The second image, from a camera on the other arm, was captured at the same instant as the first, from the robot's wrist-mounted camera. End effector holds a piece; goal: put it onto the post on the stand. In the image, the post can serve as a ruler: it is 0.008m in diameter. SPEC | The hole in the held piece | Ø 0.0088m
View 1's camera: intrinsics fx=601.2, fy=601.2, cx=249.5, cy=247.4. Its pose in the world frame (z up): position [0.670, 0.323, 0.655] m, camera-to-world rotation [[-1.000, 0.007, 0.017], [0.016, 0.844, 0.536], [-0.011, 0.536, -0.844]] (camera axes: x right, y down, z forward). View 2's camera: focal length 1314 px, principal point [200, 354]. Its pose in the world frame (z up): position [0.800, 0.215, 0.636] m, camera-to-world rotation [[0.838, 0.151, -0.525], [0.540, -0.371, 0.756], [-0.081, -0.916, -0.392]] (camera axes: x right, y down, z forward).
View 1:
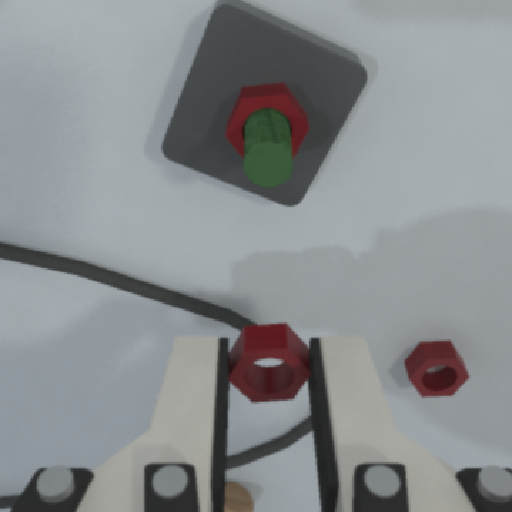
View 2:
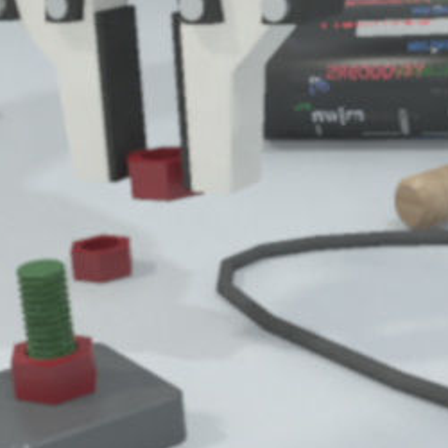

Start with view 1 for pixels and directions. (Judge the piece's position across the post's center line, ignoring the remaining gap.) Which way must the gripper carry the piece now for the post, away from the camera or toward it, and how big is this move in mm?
Toward the camera, 36.0 mm.
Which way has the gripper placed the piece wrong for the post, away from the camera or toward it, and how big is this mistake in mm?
Away from the camera, 36.0 mm.
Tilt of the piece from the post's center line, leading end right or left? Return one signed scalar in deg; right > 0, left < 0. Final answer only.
-1
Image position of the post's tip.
[268, 166]
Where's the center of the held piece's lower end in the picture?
[268, 349]
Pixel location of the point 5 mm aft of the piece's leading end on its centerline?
[269, 369]
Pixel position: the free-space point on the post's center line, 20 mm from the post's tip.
[270, 232]
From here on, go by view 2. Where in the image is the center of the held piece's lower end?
[168, 192]
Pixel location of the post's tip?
[40, 266]
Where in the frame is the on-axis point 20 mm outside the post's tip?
[23, 141]
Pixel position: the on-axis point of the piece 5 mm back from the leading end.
[165, 164]
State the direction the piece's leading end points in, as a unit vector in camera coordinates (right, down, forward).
[0.07, 0.93, 0.36]
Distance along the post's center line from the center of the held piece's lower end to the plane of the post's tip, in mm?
1.7 mm
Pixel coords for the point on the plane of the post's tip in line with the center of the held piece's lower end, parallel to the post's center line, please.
[168, 201]
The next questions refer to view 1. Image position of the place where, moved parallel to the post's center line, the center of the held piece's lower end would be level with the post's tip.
[268, 343]
